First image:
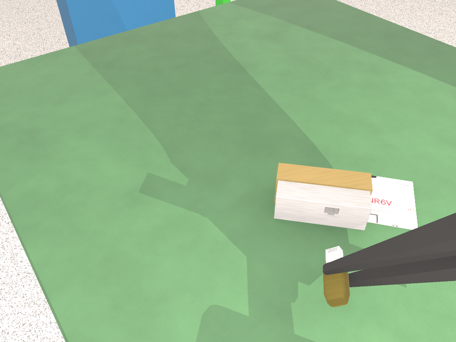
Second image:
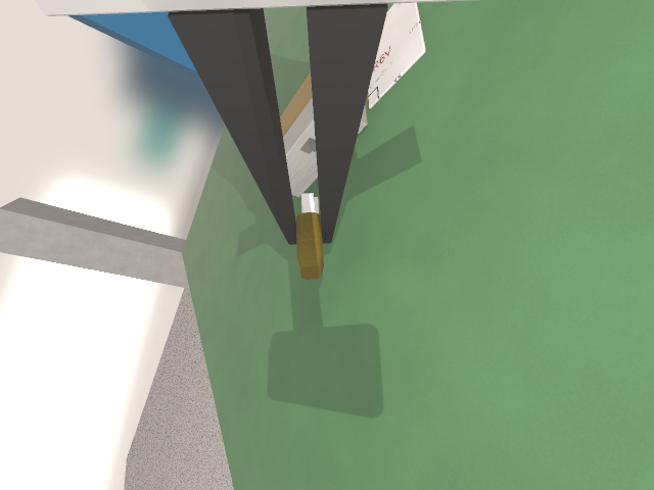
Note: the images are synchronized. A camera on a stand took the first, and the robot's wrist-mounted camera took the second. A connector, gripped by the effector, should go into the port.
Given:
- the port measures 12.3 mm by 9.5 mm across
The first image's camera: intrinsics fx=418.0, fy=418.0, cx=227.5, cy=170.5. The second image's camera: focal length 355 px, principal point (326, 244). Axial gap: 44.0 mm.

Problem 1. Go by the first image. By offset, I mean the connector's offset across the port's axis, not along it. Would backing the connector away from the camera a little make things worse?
No
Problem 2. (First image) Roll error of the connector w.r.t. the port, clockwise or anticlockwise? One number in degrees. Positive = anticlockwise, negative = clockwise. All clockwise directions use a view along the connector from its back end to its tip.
35
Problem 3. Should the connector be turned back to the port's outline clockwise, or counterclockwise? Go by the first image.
clockwise
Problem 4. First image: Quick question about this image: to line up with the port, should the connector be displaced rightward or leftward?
It should be displaced leftward.
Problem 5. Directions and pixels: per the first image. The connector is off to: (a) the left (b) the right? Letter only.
b
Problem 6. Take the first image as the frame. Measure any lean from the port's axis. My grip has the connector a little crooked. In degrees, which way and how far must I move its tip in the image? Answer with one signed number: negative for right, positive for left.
-3°
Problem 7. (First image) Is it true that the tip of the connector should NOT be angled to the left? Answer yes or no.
yes
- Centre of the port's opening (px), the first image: (331, 210)
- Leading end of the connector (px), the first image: (334, 249)
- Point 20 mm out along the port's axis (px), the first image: (331, 228)
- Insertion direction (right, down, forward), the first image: [0.18, -0.66, 0.73]
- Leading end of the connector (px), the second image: (308, 199)
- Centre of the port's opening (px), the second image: (309, 145)
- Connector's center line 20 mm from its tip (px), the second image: (309, 229)
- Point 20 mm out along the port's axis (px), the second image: (309, 170)
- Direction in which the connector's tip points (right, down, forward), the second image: [-0.06, -0.84, 0.53]
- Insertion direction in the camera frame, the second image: [-0.03, -0.86, 0.50]
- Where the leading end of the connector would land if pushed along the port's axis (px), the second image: (308, 142)
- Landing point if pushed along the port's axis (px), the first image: (333, 209)
